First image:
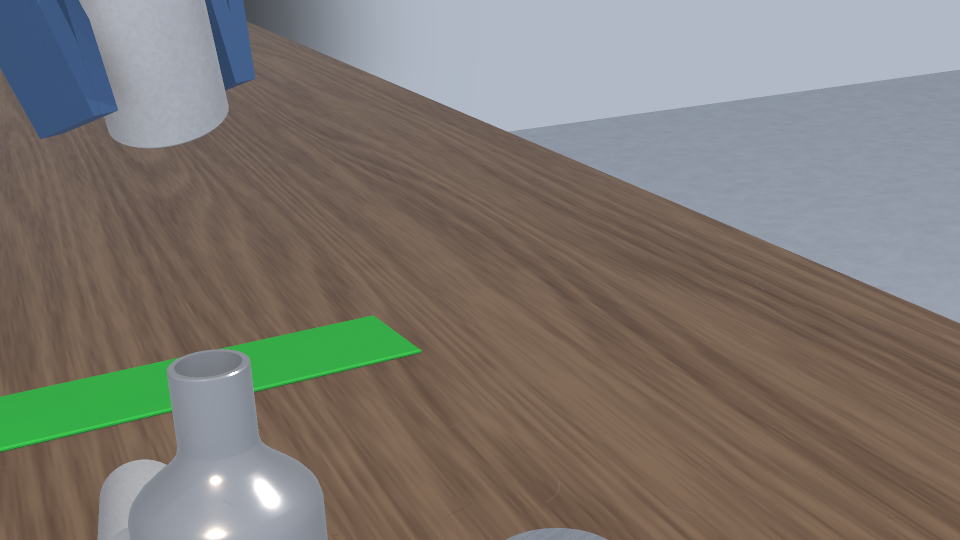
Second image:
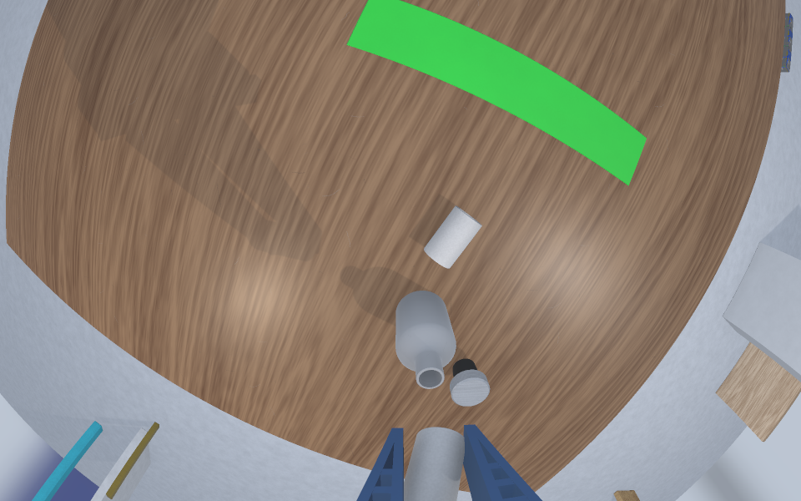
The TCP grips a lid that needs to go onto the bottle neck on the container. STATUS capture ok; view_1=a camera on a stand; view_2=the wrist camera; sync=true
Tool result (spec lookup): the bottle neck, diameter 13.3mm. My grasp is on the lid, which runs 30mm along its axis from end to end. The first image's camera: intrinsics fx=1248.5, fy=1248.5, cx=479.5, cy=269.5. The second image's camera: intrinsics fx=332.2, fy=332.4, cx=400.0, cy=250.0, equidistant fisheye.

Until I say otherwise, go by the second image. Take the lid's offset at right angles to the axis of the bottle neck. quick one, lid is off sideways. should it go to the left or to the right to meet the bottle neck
to the left
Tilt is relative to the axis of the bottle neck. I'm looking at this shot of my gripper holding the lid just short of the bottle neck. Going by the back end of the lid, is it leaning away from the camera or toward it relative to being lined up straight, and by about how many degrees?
Away from the camera, 8°
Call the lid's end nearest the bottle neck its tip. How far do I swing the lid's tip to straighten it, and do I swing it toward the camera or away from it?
8°, away from the camera
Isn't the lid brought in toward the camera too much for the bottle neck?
Yes
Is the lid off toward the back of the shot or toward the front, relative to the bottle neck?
Toward the front
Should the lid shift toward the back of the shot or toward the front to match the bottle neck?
Toward the back
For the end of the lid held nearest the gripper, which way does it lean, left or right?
left
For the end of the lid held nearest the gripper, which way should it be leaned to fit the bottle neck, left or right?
right
